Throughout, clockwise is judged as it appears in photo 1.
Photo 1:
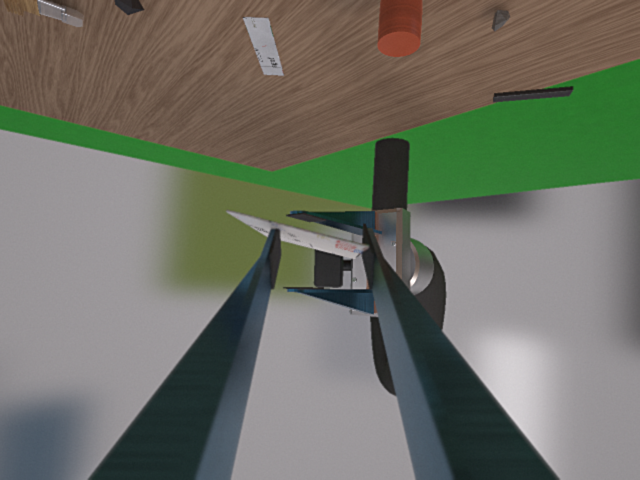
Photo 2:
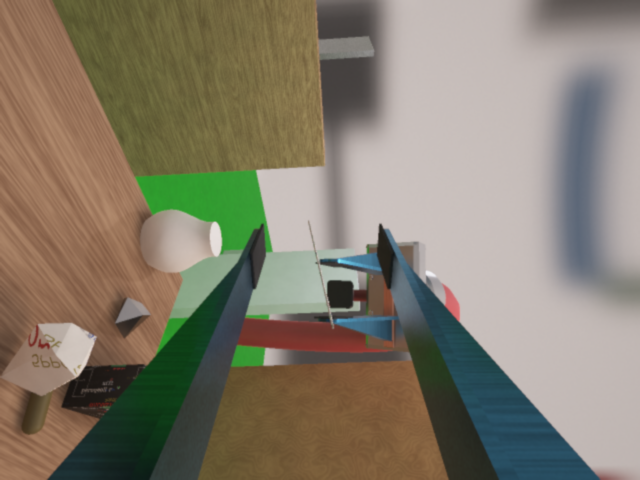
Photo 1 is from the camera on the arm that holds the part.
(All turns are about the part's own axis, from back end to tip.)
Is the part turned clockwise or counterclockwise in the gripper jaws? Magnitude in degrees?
Clockwise, 14°
